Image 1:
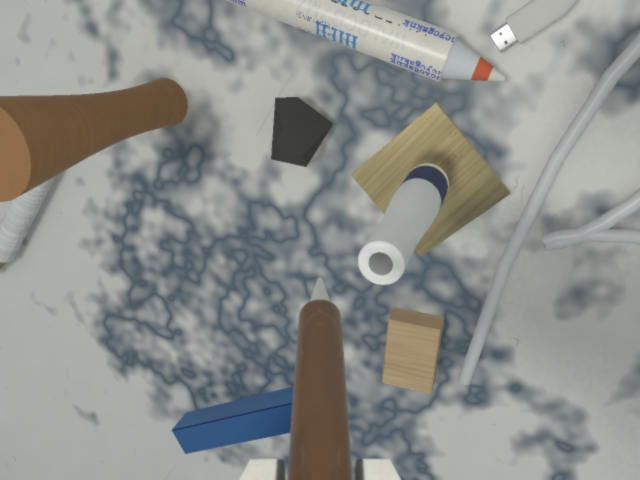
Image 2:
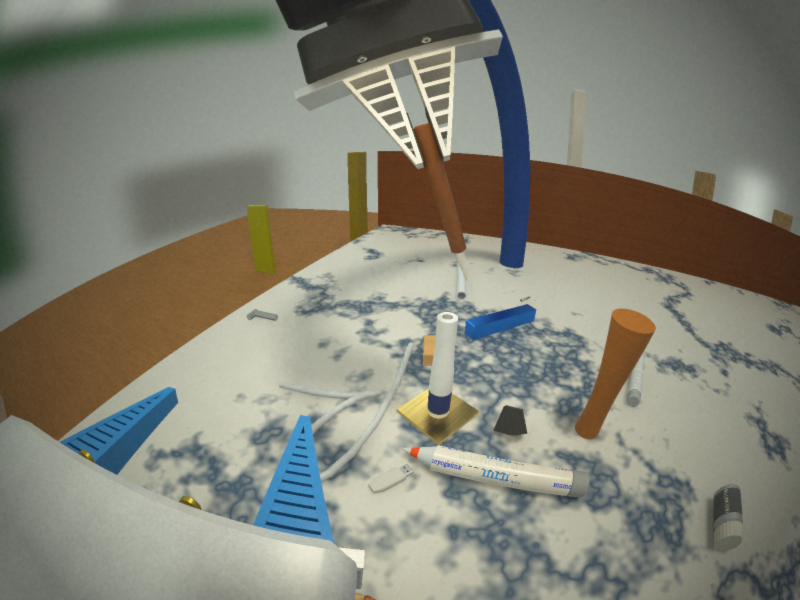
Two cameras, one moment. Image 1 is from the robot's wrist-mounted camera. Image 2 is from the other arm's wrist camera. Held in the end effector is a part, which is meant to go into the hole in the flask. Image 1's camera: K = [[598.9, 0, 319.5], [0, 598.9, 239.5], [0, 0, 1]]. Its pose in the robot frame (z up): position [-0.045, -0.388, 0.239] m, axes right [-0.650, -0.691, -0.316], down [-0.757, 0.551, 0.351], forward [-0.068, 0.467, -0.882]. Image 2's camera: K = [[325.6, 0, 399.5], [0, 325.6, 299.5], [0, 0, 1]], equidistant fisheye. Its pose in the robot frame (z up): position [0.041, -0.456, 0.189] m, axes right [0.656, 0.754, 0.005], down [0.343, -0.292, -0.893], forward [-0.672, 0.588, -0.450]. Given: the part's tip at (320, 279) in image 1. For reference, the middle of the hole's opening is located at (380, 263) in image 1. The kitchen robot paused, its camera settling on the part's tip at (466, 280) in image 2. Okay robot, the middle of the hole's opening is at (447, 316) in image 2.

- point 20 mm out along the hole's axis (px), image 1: (362, 294)
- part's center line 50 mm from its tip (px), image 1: (320, 404)
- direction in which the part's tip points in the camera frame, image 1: [0.00, -0.35, 0.94]
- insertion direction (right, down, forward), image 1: [0.32, -0.35, 0.88]
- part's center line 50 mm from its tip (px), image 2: (444, 197)
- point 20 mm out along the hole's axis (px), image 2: (450, 288)
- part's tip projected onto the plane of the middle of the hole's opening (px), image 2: (462, 322)
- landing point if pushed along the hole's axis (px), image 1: (351, 239)
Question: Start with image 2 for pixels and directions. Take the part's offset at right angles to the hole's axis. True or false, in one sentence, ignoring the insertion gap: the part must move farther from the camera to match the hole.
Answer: True, it must move farther from the camera.
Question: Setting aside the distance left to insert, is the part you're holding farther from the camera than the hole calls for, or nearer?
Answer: Nearer
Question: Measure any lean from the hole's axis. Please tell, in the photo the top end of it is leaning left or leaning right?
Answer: left
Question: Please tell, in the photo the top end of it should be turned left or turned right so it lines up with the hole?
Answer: right
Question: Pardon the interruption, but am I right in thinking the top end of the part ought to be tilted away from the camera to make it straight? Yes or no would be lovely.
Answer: Yes
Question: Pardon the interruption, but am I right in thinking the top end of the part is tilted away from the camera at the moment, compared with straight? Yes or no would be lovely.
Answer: No
